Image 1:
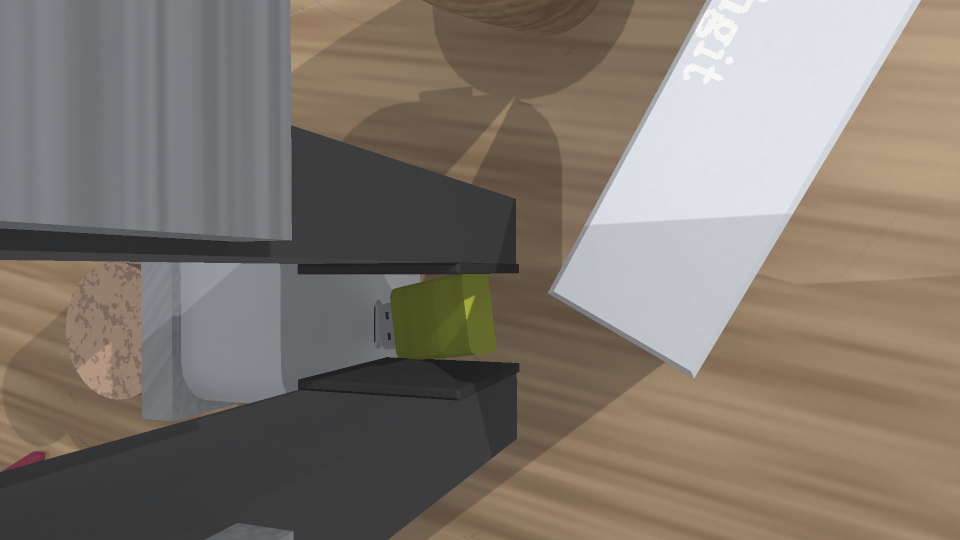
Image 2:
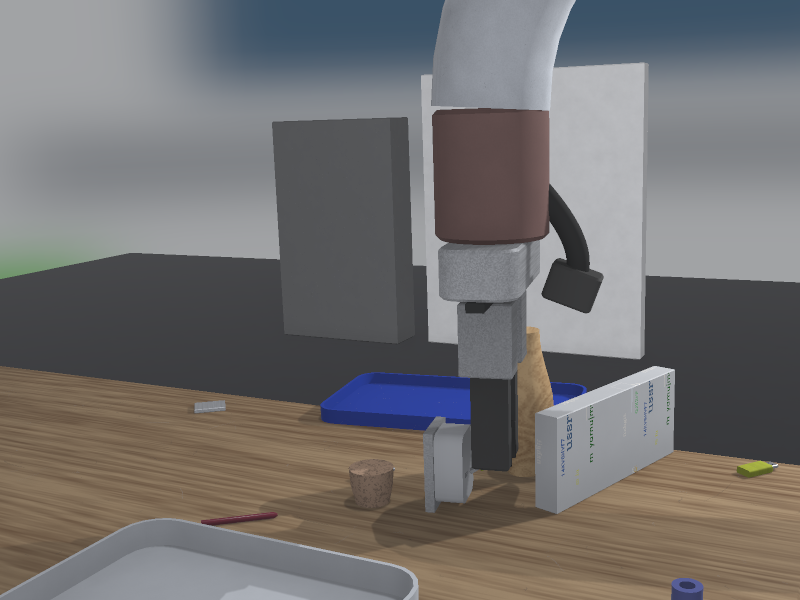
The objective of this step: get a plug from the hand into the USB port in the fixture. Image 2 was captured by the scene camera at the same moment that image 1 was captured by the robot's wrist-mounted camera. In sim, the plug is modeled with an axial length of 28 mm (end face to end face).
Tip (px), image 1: (385, 326)
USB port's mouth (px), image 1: (378, 324)
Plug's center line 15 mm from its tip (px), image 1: (430, 319)
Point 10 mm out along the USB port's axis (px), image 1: (427, 325)
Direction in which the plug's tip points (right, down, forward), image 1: [-0.61, 0.14, 0.78]
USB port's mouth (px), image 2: (466, 474)
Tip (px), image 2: (470, 470)
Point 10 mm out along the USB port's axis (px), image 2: (481, 475)
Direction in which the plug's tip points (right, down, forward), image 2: [-0.83, 0.52, 0.20]
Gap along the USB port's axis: 2.9 mm
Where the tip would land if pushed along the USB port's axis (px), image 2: (466, 470)
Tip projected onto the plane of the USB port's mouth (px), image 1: (371, 326)
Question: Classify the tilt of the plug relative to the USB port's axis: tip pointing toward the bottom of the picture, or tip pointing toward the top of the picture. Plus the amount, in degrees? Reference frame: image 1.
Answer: 5.1 deg down
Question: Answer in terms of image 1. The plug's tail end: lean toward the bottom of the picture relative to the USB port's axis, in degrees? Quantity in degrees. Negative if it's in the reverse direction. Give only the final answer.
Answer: -5.1
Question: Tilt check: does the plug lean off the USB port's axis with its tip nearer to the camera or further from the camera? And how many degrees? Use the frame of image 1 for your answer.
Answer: 32.3 deg further
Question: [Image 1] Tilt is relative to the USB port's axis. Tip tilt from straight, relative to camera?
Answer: 32.3° away from the camera.
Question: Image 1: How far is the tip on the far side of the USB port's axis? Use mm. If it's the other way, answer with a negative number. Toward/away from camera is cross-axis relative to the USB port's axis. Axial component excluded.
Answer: -2.6
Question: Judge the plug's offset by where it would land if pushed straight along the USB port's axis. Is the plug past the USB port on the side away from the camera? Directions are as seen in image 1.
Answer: No
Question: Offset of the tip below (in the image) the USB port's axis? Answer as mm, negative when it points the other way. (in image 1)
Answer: 0.4
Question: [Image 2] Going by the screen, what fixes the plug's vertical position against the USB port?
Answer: Bring it lower
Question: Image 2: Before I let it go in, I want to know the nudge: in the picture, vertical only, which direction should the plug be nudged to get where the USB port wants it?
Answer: Down
